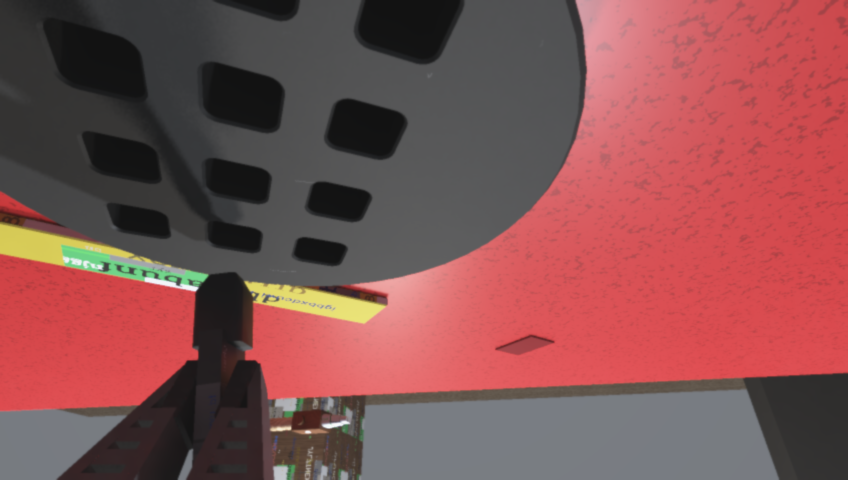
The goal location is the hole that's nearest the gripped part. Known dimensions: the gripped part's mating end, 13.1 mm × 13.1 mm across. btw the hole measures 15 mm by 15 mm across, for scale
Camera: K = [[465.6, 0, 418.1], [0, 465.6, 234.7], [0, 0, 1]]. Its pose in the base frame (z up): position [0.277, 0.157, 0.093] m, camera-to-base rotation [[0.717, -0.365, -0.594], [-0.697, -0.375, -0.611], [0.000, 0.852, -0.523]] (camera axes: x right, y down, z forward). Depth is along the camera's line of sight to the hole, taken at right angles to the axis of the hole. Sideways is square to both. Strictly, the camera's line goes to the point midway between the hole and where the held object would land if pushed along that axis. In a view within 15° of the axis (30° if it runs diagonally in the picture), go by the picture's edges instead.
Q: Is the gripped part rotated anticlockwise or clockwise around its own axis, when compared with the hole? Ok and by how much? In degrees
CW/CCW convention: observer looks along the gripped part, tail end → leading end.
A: 19° anticlockwise
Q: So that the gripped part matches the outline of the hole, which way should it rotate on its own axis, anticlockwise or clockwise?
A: clockwise
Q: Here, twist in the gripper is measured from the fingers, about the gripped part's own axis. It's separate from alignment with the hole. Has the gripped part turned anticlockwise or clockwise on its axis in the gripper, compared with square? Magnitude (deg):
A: 1° clockwise
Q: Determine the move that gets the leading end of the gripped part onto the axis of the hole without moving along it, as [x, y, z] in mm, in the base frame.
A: [3.4, 1.8, 0.0]
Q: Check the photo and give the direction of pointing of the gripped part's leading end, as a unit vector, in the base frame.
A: [-0.01, 0.19, -0.98]
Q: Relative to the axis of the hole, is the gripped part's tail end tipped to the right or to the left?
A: right
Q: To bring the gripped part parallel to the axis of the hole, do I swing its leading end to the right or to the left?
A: right
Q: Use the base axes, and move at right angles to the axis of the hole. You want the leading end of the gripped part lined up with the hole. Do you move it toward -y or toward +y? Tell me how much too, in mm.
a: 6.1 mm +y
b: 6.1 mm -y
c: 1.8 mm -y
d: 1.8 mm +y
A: d
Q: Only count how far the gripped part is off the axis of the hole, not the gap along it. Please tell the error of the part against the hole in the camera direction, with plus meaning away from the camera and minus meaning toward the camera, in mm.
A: +3.8 mm
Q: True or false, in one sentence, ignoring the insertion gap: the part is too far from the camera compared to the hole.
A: True, it is too far from the camera.
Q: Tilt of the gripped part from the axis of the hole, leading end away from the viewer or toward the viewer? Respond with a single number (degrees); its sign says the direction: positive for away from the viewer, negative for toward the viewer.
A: -3
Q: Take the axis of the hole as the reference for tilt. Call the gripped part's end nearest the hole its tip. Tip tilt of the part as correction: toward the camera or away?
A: As correction, the tip should be tilted 3° away from the camera.
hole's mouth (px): (233, 238)
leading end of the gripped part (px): (226, 277)
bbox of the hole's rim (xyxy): [206, 220, 261, 253]
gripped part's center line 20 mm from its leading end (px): (223, 345)
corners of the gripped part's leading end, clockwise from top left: (206, 274), (235, 271), (244, 280), (217, 283)
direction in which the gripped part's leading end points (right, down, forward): [-0.14, -0.90, 0.41]
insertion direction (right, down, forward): [0.00, -0.85, 0.52]
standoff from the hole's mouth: 11.4 mm
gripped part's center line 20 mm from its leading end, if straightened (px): (210, 343)
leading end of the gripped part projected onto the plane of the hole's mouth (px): (234, 244)
